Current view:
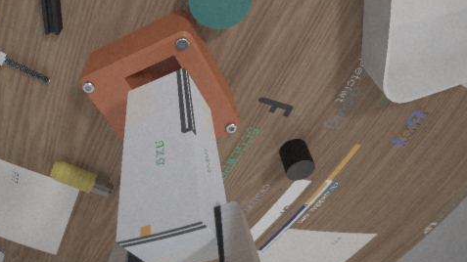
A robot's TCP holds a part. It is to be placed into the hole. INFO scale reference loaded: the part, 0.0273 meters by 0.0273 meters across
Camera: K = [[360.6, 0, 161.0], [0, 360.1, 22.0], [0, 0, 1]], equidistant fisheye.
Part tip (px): (170, 100)
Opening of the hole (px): (162, 87)
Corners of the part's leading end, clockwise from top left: (128, 91), (184, 67), (210, 108), (157, 129)
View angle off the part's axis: 41°
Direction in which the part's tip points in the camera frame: [-0.02, -0.48, 0.88]
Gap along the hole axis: 24.6 mm
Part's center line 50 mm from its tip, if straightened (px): (170, 187)
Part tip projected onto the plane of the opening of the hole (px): (170, 71)
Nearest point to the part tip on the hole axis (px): (161, 117)
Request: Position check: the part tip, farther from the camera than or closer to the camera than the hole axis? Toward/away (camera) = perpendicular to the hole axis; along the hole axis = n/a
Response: Closer
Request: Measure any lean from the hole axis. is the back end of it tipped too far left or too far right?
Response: right
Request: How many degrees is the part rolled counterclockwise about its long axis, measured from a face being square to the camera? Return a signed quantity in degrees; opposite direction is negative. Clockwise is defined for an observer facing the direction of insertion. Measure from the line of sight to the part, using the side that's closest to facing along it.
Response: +25
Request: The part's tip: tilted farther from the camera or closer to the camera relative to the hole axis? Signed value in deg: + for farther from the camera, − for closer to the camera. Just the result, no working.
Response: -4
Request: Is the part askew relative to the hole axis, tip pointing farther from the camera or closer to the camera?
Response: Closer
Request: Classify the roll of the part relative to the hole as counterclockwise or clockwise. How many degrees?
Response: Clockwise, 1°
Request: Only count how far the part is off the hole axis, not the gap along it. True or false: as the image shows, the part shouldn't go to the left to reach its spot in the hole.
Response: False
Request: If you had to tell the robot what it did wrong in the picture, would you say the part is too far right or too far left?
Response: I'd say it's too far right.
